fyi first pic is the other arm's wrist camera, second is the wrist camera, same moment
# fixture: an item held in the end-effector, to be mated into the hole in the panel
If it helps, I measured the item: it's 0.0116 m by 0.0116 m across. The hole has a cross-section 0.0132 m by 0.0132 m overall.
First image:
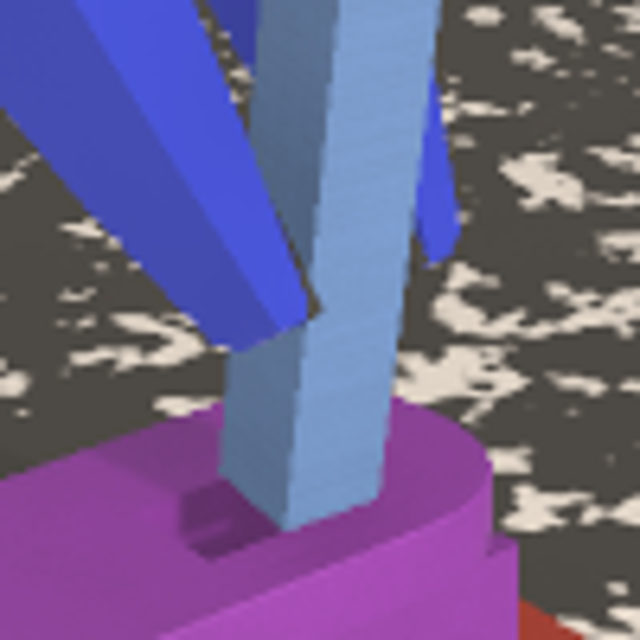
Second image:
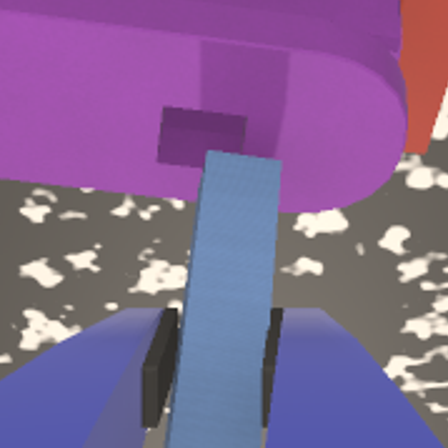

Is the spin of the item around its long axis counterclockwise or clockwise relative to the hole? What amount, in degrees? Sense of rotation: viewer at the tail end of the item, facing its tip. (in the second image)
3 deg clockwise
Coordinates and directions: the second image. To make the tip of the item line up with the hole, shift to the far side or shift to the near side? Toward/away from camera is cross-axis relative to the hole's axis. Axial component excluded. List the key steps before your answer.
The second image: tip at (239, 174), hole at (201, 140)
The first image: tip at (298, 485), hole at (224, 516)
Let g be the gap along the axis, d the offset away from the second image's camera, and s the offset to the right in the second image
s ≈ 6.6 mm
In the second image it looks 4.5 mm out along the axis: 0.75 g + 0.67 d - 0.02 s = 4.5
In the first image it looks 2.8 mm out along the axis: 0.88 g - 0.38 d + 0.29 s = 2.8
Solving: g = 2.7 mm, d = 3.9 mm
Final answer: near side
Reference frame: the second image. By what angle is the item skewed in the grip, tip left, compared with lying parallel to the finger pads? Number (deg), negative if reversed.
-2
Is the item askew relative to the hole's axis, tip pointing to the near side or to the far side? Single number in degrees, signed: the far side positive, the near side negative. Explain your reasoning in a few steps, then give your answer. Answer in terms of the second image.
If it were straight, the item would be seen about 50° from end-on
It's seen about 59° from end-on
Its tail end leans 59 - 50 = 9° to the far side, so its tip points to the near side
Final answer: -9
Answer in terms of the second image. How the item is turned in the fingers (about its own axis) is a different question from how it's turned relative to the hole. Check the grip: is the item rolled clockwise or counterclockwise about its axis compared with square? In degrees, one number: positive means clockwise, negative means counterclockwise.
+12
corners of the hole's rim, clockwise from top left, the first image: (132, 513), (236, 473), (315, 519), (210, 561)
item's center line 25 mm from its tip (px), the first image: (320, 275)
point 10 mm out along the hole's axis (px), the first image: (220, 428)
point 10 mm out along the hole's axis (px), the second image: (194, 190)
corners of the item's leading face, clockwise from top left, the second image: (207, 149), (281, 160), (269, 197), (198, 187)
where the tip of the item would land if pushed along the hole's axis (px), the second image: (240, 161)
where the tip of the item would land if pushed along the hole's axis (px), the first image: (298, 508)
